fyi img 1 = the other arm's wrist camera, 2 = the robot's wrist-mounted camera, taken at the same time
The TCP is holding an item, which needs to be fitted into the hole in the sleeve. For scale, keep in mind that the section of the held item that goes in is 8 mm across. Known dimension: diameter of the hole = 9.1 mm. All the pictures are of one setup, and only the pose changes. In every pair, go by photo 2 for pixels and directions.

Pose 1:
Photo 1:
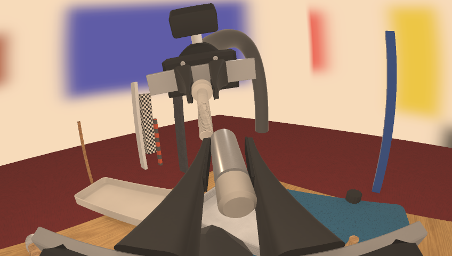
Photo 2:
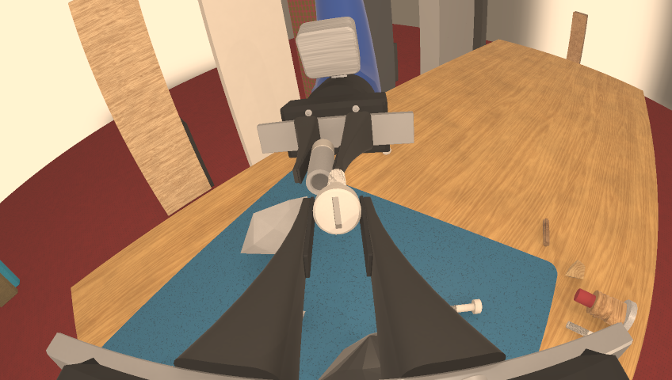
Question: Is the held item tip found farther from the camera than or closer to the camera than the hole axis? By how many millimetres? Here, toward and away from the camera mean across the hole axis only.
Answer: 4 mm closer

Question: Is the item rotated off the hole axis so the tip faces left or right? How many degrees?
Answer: 1° right

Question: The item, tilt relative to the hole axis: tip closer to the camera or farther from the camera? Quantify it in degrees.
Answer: 14° farther

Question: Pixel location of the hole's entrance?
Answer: (320, 182)

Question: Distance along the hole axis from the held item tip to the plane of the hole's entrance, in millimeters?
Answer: 1 mm

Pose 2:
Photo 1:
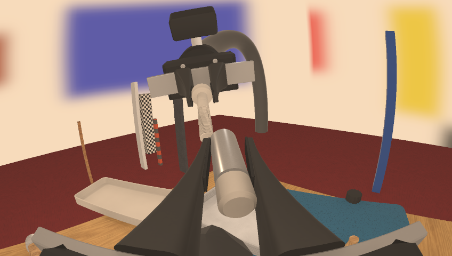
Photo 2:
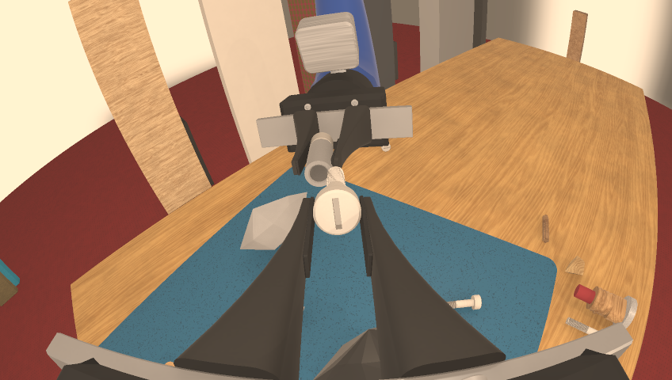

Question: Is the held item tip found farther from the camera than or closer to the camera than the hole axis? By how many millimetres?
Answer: 2 mm closer

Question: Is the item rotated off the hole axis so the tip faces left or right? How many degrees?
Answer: 0°

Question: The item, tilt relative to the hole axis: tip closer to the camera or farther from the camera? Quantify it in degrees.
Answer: 12° farther

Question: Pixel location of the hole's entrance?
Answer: (318, 174)

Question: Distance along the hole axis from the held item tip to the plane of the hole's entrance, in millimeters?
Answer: 3 mm

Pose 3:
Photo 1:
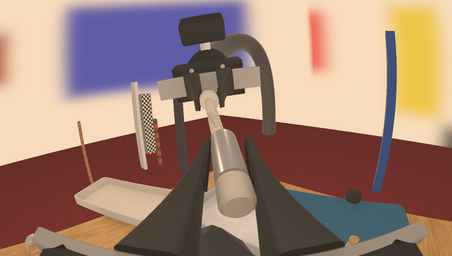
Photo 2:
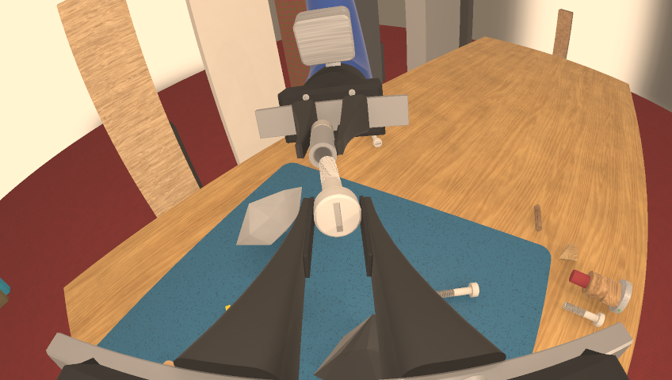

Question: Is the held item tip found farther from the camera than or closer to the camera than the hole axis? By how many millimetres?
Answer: 0 mm

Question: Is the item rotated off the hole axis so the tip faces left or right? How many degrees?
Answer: 2° left

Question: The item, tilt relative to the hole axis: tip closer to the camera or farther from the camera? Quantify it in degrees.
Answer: 4° farther

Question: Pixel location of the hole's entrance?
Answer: (322, 156)

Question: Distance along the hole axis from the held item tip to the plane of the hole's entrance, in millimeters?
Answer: 10 mm

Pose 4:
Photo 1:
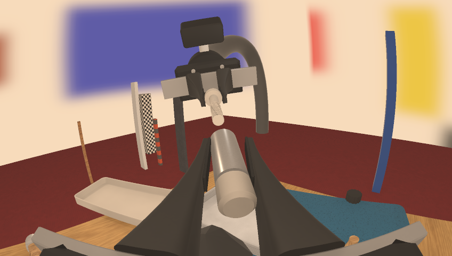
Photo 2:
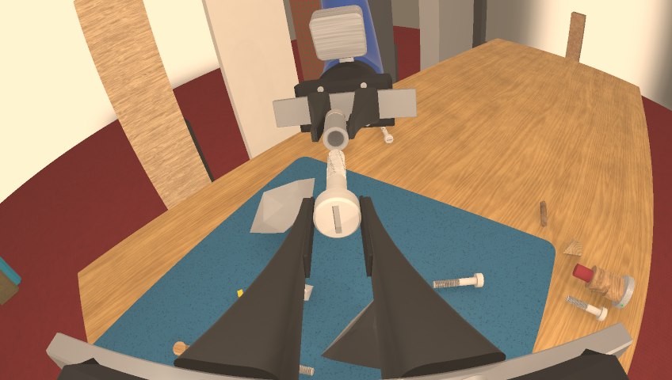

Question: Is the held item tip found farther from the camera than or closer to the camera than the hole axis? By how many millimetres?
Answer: 0 mm

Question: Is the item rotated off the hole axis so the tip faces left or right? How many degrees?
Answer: 0°

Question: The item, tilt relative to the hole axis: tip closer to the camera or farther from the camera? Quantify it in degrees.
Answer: 0°

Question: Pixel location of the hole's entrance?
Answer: (335, 139)

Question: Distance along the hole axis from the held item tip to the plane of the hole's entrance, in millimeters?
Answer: 27 mm
